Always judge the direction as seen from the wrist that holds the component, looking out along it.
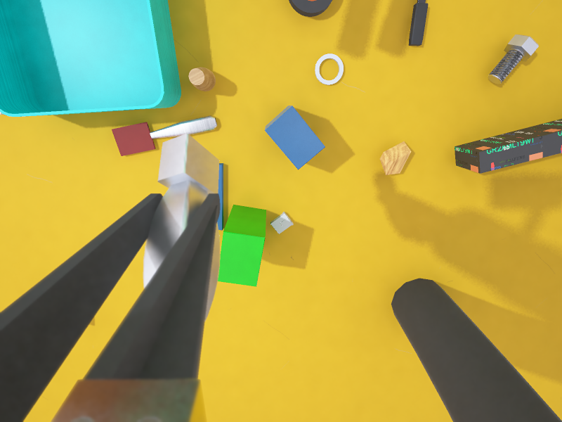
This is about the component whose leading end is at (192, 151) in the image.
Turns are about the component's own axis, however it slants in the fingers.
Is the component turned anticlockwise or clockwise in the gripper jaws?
anticlockwise
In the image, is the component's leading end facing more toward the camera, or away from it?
away
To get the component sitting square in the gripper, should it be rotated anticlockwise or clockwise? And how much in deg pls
25° clockwise
